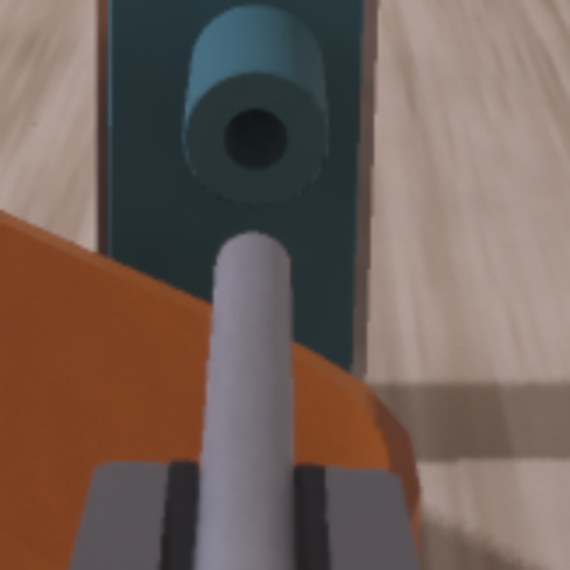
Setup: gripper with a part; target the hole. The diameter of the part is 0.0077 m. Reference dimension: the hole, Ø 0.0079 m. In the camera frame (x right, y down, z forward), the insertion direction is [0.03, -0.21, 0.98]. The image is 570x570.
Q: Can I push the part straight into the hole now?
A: Yes. It's lined up and straight, so guide it straight in.

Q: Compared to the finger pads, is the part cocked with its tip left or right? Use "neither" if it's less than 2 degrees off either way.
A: neither
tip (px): (253, 267)
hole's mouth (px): (255, 139)
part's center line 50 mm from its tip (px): (245, 546)
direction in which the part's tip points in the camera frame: [0.03, -0.21, 0.98]
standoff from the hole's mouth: 37 mm
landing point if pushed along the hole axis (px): (255, 138)
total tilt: 0 degrees
